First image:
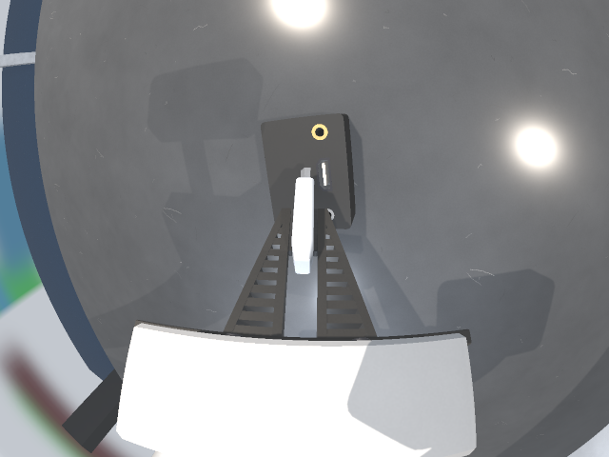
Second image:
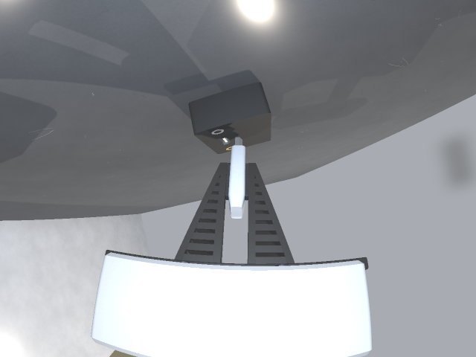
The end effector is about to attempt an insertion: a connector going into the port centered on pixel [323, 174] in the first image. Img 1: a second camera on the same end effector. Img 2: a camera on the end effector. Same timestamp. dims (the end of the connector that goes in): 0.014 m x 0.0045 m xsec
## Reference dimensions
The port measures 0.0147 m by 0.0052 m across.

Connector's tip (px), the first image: x=305, y=177
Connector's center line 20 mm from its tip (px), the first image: x=304, y=209
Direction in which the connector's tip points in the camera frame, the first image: [0.03, -0.81, 0.59]
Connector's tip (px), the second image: x=239, y=145
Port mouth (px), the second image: x=225, y=141
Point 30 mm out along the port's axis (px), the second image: x=236, y=186
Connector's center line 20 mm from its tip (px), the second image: x=238, y=169
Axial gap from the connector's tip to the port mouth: 4.9 mm
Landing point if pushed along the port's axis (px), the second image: x=237, y=137
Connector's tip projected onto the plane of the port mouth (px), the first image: x=308, y=175
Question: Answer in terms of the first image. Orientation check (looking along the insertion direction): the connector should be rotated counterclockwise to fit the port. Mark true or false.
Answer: True
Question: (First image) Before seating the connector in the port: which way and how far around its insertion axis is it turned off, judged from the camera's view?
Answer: clockwise 11°
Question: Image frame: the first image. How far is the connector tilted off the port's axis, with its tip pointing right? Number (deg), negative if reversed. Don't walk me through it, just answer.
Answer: -13
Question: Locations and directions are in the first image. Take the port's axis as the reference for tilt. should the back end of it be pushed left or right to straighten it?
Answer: left
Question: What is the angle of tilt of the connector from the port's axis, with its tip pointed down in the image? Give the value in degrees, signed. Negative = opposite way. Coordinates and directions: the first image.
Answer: -30
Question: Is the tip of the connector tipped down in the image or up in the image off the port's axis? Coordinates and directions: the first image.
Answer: Up
